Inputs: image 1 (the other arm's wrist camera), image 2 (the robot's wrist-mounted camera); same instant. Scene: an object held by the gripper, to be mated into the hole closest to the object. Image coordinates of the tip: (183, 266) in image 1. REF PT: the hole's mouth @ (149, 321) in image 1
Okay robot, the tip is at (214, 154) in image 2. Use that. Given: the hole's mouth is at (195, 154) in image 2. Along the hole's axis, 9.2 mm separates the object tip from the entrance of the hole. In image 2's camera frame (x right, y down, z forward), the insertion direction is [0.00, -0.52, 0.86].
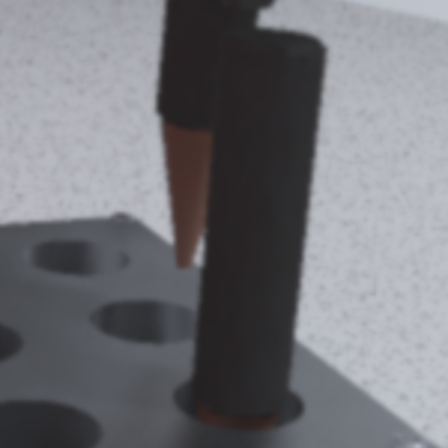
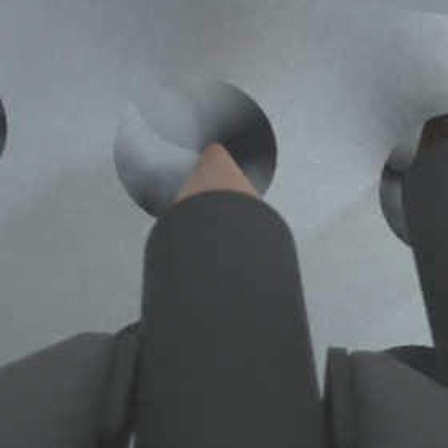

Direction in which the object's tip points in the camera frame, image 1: [-0.12, 0.91, 0.40]
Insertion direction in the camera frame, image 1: [-0.09, 0.93, 0.37]
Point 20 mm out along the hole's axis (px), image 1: (158, 195)
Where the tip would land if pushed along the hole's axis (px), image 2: (217, 121)

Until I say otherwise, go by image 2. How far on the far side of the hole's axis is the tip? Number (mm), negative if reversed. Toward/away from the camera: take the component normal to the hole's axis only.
-4.2

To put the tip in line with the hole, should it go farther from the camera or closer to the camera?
Farther
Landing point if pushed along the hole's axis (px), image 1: (179, 323)
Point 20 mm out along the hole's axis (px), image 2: (187, 234)

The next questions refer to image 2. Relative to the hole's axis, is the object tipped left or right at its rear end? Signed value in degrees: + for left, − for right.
-2.8

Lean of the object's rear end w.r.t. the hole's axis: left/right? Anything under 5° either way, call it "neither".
neither

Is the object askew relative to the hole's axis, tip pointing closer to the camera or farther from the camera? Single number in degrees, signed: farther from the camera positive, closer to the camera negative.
0.3

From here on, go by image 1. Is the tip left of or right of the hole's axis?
Right

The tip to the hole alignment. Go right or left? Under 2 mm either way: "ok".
Left
